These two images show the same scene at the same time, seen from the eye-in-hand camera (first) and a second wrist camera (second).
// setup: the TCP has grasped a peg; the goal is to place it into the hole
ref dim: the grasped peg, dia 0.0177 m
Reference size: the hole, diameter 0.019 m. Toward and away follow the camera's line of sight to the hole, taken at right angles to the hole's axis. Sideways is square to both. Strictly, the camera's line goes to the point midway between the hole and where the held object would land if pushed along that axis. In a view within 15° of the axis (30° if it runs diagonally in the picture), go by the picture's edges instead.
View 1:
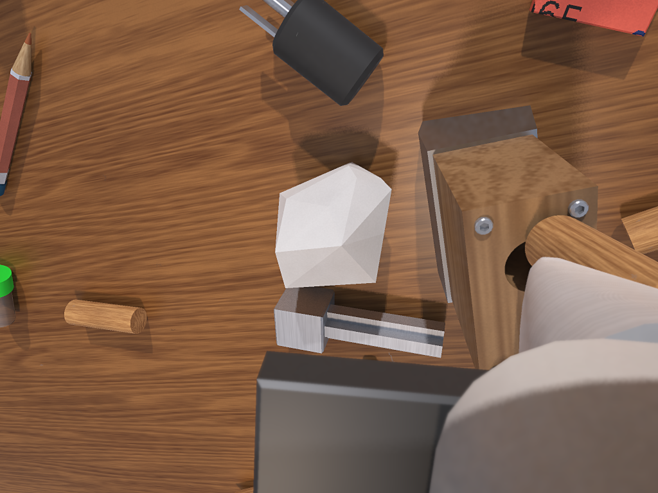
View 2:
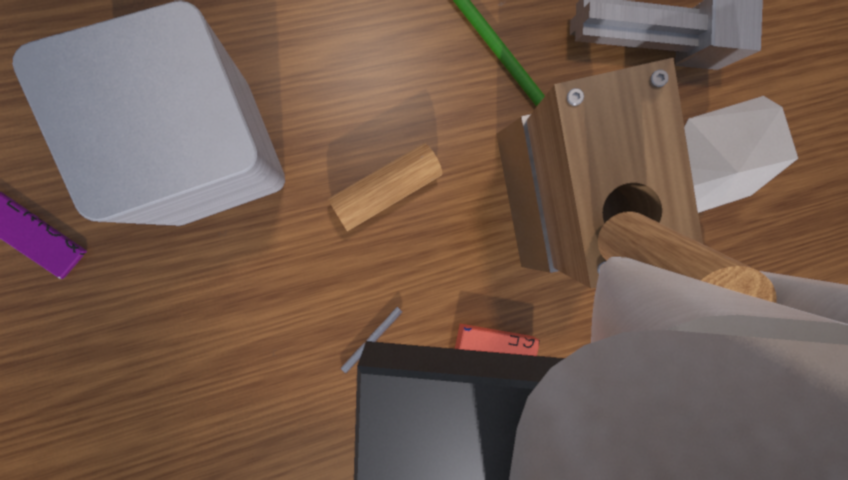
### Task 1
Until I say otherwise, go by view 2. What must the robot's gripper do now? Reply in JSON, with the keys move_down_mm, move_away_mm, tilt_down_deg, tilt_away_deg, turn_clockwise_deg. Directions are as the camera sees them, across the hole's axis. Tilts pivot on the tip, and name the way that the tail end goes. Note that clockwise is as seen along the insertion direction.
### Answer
{"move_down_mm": -8.9, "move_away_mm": 2.3, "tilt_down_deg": -11, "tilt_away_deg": -2, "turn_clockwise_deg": 0}
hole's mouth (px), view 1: (536, 265)
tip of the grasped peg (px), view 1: (556, 245)
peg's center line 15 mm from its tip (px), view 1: (579, 261)
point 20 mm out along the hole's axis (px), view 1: (562, 303)
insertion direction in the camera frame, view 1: [0.03, -0.46, 0.89]
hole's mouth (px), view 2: (632, 211)
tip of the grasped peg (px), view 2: (626, 239)
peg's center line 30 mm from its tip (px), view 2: (673, 270)
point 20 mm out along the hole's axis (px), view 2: (661, 211)
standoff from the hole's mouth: 3.6 mm
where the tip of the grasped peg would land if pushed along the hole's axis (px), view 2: (622, 238)
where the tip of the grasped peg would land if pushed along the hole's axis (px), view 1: (552, 239)
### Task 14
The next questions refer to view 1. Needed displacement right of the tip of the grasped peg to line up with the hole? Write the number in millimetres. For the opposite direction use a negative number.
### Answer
-7.8
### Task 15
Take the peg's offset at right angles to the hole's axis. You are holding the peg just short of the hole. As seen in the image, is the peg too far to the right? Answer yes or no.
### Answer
Yes
